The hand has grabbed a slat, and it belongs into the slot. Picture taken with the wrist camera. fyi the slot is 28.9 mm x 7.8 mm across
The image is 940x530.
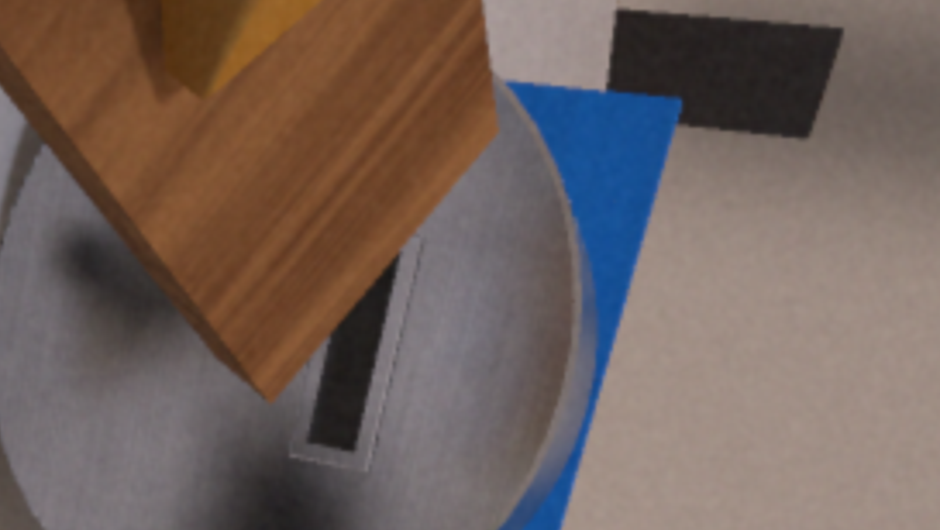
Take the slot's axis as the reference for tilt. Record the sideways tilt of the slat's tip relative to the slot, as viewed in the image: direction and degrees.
Left, 3°
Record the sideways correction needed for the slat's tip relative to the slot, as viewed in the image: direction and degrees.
Right, 3°
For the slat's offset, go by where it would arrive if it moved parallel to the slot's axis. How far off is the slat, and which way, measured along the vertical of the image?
1.4 mm toward the bottom
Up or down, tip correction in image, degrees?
Up 13°
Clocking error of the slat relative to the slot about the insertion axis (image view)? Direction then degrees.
CW 27 deg
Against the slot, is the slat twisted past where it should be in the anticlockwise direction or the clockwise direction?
clockwise
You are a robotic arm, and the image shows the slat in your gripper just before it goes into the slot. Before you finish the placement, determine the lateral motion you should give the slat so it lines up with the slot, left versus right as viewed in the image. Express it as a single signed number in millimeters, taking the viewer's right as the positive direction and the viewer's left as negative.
-20.0 mm
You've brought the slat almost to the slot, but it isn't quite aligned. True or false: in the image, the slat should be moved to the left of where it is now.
True
